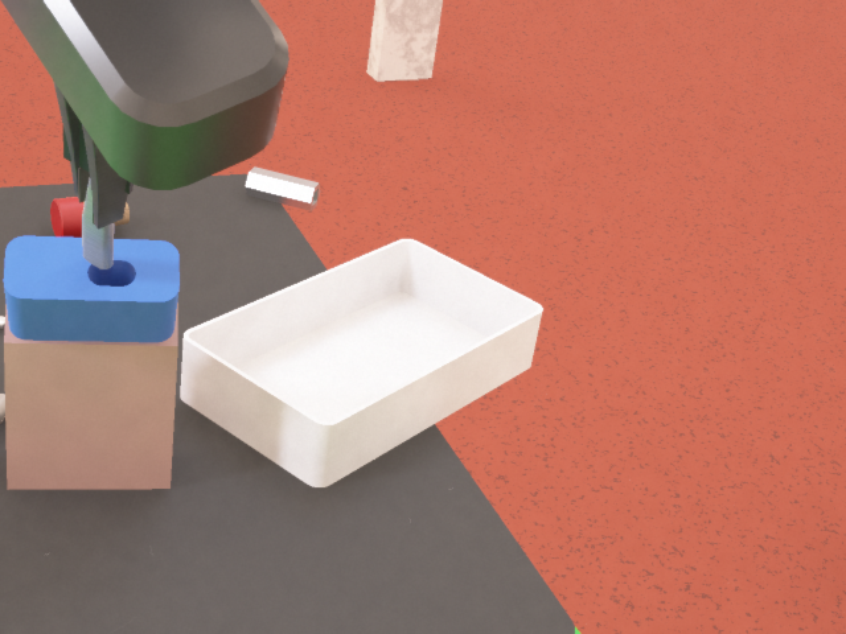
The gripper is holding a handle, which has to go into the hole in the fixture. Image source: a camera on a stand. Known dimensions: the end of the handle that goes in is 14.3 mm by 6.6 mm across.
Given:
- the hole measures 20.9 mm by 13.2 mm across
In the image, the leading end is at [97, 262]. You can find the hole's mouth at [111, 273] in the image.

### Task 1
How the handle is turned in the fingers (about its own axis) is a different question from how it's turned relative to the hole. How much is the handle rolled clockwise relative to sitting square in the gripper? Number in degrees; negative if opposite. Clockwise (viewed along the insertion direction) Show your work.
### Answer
Across its leading end, its midline runs from [89, 258] to [106, 267]
Square in the fingers, that would run from [93, 255] to [102, 270]
So it's rolled about 29° counterclockwise
Answer: -29
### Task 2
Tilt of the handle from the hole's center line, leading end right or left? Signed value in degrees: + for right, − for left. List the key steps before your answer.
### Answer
Leading end at [97, 262]
20 mm back along its center line: [97, 239]
If it were straight, that would be at [97, 239]
The difference has a component of 0.0 px left
At about 2.41 px/mm, that's 0.0 / 2.41 = 0.0 mm
Its tail end leans asin(0.0 / 20) = 0° that way
Answer: 0
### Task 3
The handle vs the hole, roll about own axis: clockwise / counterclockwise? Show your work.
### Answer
Across its leading end, its midline runs from [89, 258] to [106, 267]
Matched to the hole, that would run from [87, 262] to [107, 263]
So it's rolled about 31° clockwise
Answer: clockwise
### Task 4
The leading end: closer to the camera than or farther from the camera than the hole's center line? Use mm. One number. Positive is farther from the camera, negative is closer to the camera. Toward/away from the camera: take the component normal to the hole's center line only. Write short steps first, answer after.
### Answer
Leading end at [97, 262], hole at [111, 273]
Gap along the axis ≈ 3.0 mm
Pushed straight in, it lands at [97, 266]
Its miss has a component of 6.7 px farther from the camera
Scale that way ≈ 1.98 px/mm
Offset = 6.7 / 1.98 = 3.4 mm
Answer: 3.4
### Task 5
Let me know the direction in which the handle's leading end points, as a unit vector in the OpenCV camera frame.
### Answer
[-0.21, 0.46, 0.86]
